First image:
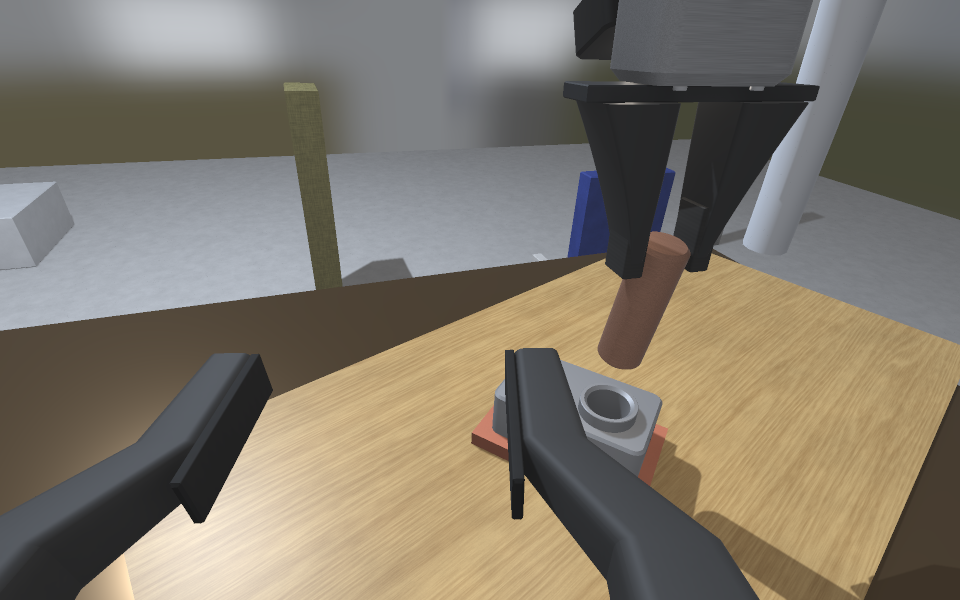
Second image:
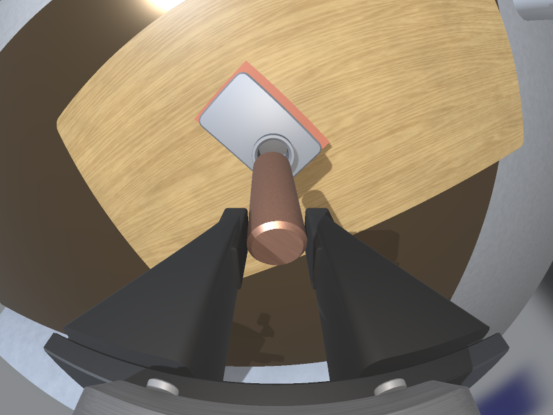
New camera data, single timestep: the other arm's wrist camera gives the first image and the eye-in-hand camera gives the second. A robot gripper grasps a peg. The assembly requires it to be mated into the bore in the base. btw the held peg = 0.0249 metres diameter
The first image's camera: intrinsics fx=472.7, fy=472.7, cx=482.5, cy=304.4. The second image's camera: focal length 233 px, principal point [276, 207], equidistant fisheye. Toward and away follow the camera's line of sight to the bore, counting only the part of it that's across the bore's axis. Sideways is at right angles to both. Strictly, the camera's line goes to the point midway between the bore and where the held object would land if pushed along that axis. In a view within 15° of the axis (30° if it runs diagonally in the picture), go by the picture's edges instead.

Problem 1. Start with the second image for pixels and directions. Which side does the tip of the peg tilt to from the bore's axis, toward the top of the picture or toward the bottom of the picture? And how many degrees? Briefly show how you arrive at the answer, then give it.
Tip at [271, 167]
50 mm back along its center line: [274, 212]
If it were straight, that would be at [271, 199]
The difference has a component of 13.3 px toward the bottom of the picture
At about 1.89 px/mm, that's 13.3 / 1.89 = 7.0 mm
Its tail end leans asin(7.0 / 50) = 8° that way, so its tip points toward the top of the picture
So: 8° up
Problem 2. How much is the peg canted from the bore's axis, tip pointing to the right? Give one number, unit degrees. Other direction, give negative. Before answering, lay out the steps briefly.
Tip at [271, 167]
50 mm back along its center line: [274, 212]
If it were straight, that would be at [271, 199]
The difference has a component of 3.6 px to the right
At about 2.11 px/mm, that's 3.6 / 2.11 = 1.7 mm
Its tail end leans asin(1.7 / 50) = 2° that way, so its tip points to the left
So: -2
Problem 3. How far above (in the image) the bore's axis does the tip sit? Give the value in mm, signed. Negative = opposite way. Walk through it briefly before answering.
Tip at [271, 167], bore at [273, 156]
Gap along the axis ≈ 34.0 mm
Pushed straight in, it lands at [272, 155]
Its miss has a component of 0.7 px toward the top of the picture
Scale that way ≈ 1.2 px/mm
Offset = 0.7 / 1.2 = 0.6 mm
So: 0.6
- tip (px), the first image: [618, 355]
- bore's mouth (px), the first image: [609, 401]
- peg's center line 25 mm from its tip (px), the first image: [632, 322]
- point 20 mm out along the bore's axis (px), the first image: [615, 375]
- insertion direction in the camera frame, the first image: [-0.05, 0.85, 0.52]
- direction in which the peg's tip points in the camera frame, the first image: [-0.11, 0.77, 0.62]
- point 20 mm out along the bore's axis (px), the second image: [273, 162]
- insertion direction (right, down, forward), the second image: [-0.01, -0.45, 0.89]
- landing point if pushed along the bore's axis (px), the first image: [607, 400]
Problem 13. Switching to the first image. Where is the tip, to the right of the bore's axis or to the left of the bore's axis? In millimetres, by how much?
1.1 mm left
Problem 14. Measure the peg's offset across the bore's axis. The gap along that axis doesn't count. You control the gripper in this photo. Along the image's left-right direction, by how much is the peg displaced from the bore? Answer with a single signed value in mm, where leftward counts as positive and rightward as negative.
+1.1 mm
